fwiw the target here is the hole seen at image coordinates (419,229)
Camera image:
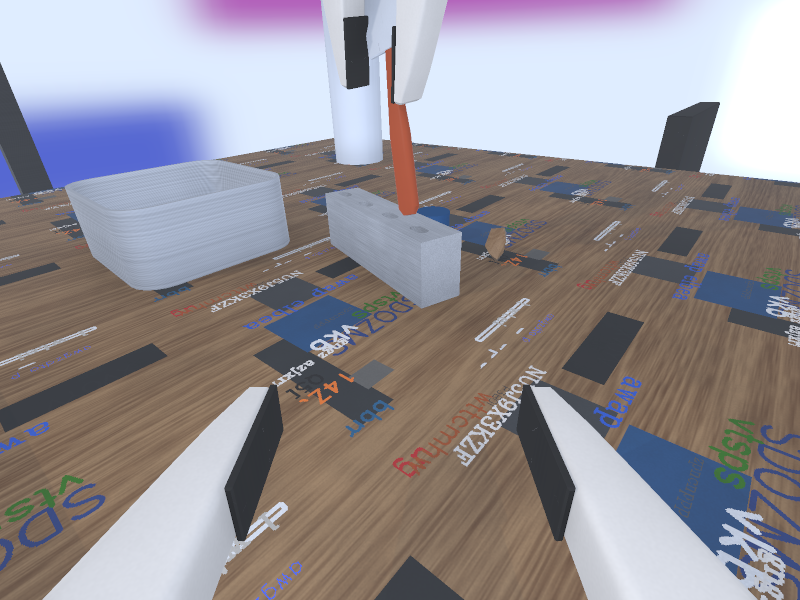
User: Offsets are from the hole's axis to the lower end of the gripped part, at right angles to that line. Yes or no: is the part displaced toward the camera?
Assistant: Yes
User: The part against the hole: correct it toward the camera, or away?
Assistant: away
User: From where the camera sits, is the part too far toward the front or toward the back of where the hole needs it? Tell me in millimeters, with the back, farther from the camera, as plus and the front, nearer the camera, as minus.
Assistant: -12.4 mm
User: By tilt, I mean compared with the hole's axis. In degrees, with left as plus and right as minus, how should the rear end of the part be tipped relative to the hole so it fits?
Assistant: -6.1°
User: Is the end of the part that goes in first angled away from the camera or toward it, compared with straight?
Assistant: toward
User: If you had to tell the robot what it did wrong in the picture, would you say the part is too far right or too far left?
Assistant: I'd say it's too far left.
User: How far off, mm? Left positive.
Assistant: 5.4 mm
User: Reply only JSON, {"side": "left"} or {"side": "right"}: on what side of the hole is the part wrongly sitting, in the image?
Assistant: {"side": "left"}
